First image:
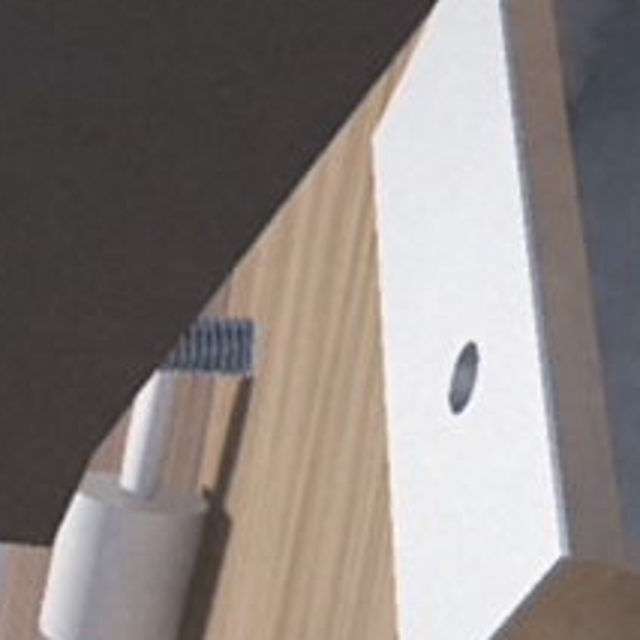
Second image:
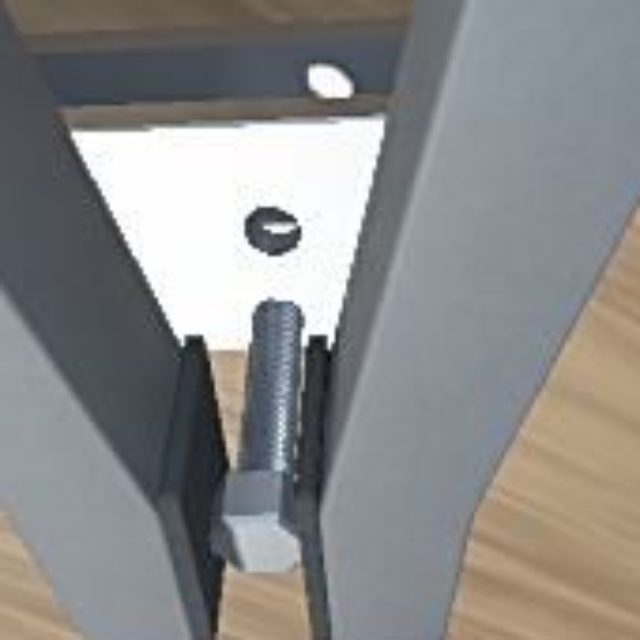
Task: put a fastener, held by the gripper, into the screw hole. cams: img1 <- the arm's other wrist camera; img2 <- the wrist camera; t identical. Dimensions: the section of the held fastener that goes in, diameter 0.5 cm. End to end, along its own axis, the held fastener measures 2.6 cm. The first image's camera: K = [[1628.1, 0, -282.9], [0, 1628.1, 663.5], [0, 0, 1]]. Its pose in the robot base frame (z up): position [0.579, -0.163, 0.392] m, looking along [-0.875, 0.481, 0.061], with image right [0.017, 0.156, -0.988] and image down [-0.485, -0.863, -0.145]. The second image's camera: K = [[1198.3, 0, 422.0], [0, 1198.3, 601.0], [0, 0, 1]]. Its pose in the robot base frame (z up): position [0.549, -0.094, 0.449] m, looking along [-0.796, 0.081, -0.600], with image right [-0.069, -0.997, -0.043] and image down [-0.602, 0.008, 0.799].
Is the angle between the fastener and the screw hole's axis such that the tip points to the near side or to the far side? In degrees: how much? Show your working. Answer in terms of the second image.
Tip at (278, 315)
20 mm back along its center line: (264, 488)
If it were straight, that would be at (250, 475)
The difference has a component of 11.6 px to the far side
At about 8.04 px/mm, that's 11.6 / 8.04 = 1.4 mm
Its rear end leans asin(1.4 / 20) = 4° that way, so its tip points to the near side
So: 4 deg to the near side
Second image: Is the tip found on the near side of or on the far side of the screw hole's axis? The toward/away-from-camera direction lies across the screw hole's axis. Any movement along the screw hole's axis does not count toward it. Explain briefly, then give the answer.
The second image: tip at (278, 315), screw hole at (272, 231)
The first image: tip at (250, 347), screw hole at (463, 378)
Let g be the gap along the axis, d the offset away from the second image's camera, and s the offset to the right in the second image
s ≈ 2.1 mm
In the second image it looks 7.2 mm out along the axis: 0.6 g + 0.8 d - 0.01 s = 7.2
In the first image it looks 15.9 mm out along the axis: 0.94 g + 0.3 d - 0.13 s = 15.9
Solving: g = 18.8 mm, d = -5.1 mm
So: near side
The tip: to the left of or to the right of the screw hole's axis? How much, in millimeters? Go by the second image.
2.1 mm right
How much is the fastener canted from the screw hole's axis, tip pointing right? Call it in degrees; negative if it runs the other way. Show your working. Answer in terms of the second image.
Tip at (278, 315)
20 mm back along its center line: (264, 488)
If it were straight, that would be at (250, 475)
The difference has a component of 15.9 px right
At about 12.2 px/mm, that's 15.9 / 12.2 = 1.3 mm
Its rear end leans asin(1.3 / 20) = 4° that way, so its tip points left
So: -4
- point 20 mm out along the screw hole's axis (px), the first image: (219, 345)
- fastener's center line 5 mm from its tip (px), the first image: (186, 344)
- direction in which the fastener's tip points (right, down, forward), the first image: [0.99, 0.07, -0.12]
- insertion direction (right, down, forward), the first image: [0.99, 0.15, -0.06]
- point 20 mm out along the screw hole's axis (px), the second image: (247, 360)
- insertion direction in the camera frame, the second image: [0.04, -0.80, 0.60]
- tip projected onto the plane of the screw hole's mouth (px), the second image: (299, 194)
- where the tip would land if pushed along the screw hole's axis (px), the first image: (489, 379)
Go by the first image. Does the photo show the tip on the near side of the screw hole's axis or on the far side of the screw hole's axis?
near side
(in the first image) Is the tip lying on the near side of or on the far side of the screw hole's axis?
near side
